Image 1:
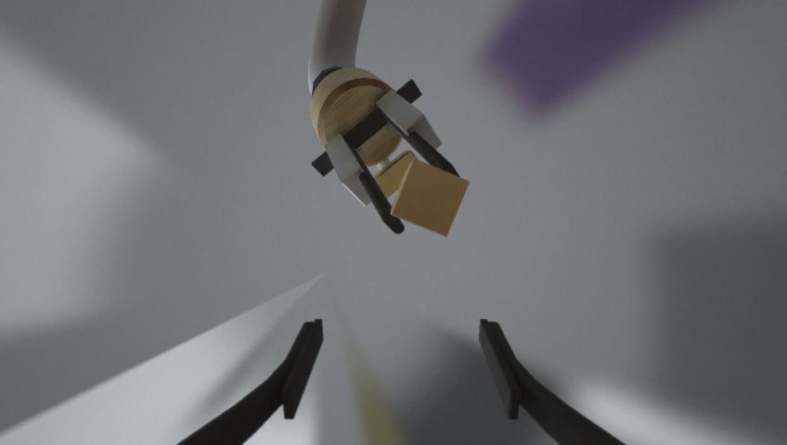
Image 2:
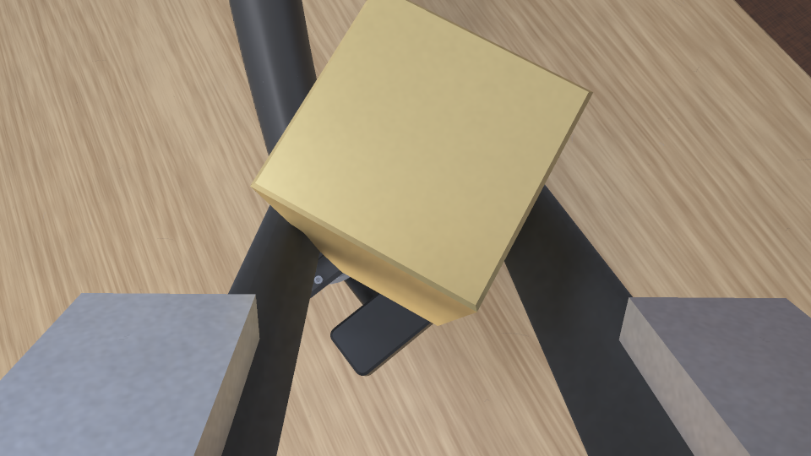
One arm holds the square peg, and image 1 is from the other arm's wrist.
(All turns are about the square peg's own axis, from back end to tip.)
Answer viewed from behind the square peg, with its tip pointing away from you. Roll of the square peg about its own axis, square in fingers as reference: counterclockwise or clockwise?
Clockwise
